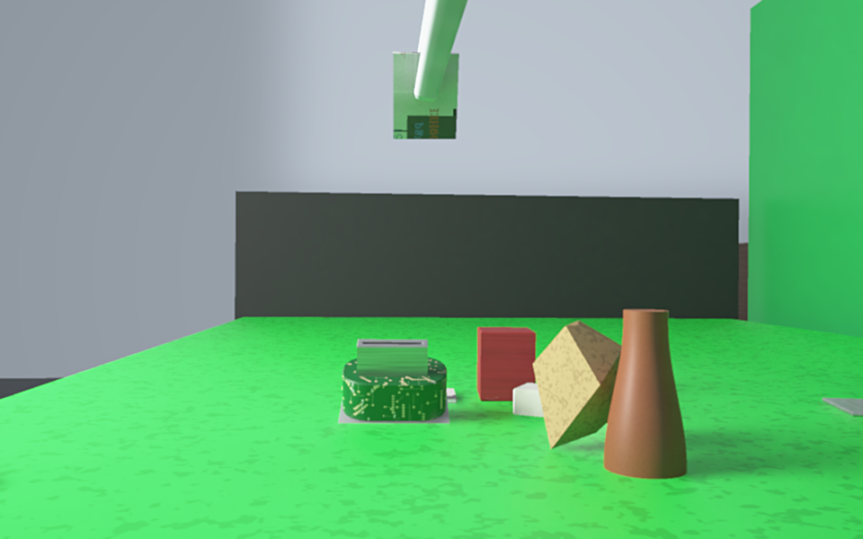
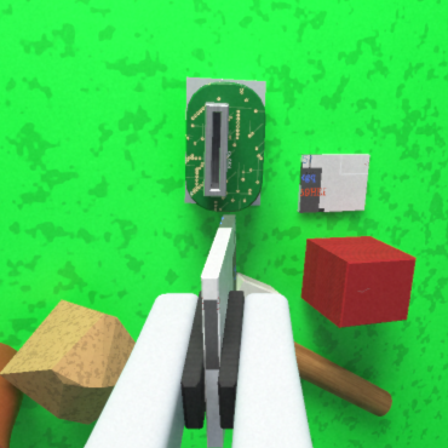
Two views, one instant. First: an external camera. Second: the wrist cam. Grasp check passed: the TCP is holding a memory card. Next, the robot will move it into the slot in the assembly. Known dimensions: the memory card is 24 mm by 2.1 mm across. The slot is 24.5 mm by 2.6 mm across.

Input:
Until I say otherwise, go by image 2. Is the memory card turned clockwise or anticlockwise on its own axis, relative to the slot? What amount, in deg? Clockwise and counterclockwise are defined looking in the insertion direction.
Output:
3 degrees anticlockwise

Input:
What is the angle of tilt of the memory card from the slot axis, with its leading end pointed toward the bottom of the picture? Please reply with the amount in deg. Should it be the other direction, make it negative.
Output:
0

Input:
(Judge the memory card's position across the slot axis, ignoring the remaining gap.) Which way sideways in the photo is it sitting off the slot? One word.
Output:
right

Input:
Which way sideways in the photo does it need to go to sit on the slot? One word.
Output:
left

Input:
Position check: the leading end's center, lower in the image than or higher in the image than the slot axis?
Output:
lower
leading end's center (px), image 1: (424, 138)
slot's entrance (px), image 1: (392, 342)
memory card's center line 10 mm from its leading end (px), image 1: (425, 112)
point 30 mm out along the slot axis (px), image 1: (392, 274)
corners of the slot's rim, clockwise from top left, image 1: (363, 341), (422, 341), (422, 344), (362, 343)
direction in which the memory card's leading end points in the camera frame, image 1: [-0.02, 0.91, 0.41]
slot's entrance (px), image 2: (215, 151)
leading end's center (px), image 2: (230, 279)
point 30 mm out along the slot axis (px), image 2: (215, 166)
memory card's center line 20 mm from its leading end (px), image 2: (220, 326)
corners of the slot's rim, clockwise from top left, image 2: (212, 112), (221, 112), (218, 189), (210, 189)
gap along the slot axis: 84 mm
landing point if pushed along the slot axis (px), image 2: (224, 190)
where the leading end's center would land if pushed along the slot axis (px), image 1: (422, 339)

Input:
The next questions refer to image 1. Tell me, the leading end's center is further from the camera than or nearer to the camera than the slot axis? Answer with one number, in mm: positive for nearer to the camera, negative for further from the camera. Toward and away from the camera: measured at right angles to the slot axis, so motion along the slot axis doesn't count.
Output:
-3

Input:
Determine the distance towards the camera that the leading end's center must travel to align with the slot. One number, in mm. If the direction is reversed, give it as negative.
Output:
3
